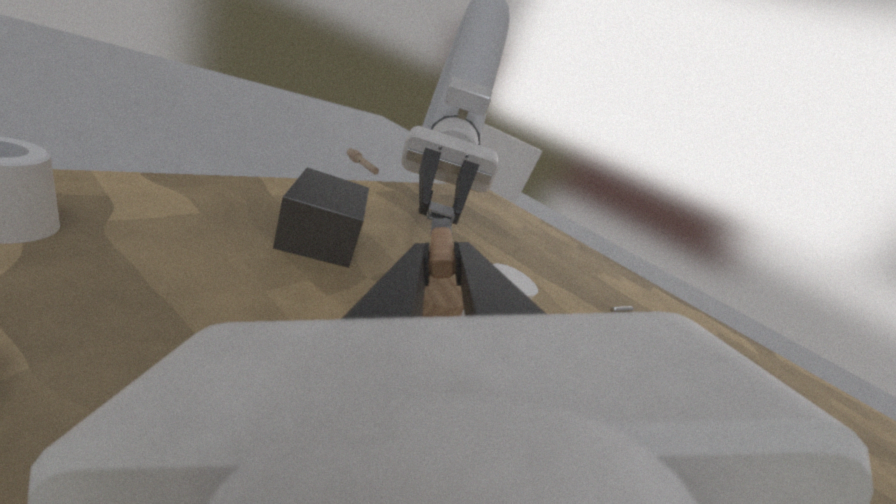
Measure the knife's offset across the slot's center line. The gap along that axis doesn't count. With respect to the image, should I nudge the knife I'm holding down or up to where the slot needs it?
down
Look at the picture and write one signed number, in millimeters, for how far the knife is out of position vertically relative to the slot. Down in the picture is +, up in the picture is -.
-1.9 mm
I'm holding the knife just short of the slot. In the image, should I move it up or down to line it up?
down
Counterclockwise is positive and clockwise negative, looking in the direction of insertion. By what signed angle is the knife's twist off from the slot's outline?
+18°
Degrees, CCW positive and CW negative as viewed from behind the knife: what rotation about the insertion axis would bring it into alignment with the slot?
-18°
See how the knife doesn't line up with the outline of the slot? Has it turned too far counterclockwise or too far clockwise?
counterclockwise
